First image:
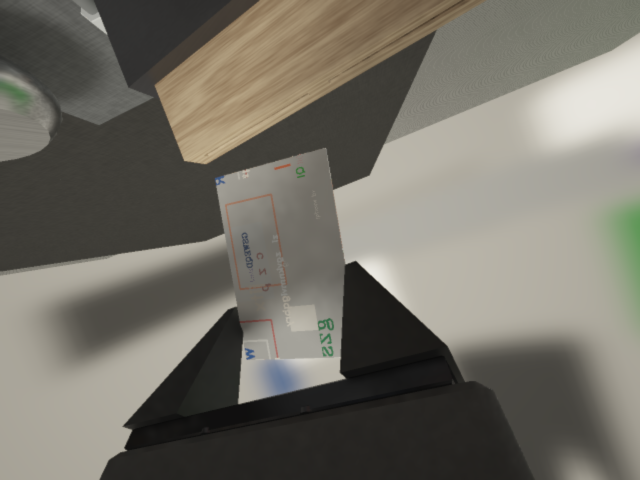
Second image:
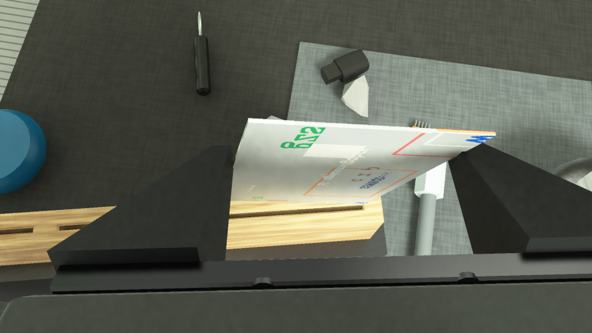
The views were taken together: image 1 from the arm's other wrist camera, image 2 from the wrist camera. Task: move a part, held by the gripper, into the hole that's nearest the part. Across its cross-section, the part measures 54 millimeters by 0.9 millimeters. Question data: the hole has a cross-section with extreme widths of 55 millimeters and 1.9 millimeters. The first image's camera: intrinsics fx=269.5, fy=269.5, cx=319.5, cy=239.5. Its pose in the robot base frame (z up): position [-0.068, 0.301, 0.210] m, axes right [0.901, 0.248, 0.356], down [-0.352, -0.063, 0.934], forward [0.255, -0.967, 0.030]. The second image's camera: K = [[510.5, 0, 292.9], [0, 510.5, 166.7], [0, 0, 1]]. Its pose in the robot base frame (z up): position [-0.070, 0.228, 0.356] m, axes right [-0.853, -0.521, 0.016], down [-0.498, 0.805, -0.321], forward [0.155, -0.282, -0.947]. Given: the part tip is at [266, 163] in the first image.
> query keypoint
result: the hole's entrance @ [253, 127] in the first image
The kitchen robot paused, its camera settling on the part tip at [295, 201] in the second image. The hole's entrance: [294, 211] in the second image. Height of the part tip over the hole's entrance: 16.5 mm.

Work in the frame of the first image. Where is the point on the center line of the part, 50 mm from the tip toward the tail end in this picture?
[286, 277]
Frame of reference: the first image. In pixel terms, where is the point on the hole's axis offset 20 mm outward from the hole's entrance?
[270, 171]
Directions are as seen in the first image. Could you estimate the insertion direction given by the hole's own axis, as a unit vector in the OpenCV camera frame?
[-0.36, -0.93, -0.03]
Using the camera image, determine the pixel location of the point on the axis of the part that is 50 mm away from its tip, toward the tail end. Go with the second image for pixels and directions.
[331, 168]
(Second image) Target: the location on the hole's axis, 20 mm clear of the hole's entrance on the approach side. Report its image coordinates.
[295, 198]
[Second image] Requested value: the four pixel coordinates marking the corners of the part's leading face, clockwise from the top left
[225, 198], [361, 201], [361, 203], [225, 200]
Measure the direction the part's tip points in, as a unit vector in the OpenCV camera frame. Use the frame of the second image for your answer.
[-0.20, 0.24, 0.95]
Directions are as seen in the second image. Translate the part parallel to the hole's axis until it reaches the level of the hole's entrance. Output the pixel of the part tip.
[294, 211]
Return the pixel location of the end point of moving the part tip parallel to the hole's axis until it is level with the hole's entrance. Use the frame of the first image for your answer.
[252, 127]
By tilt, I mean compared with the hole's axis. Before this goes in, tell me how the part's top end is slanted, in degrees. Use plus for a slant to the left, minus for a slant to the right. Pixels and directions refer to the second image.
-10.4°
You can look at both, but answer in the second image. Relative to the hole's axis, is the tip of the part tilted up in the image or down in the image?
up
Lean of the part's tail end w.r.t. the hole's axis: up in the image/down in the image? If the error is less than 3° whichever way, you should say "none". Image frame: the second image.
down
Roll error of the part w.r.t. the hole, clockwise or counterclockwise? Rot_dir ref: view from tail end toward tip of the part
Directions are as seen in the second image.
clockwise
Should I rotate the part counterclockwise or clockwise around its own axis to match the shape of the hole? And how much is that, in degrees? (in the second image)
counterclockwise, 3.1°
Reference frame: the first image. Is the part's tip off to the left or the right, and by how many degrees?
The right, 11.3°
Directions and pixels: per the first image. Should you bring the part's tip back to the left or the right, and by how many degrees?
The left, 11.3°
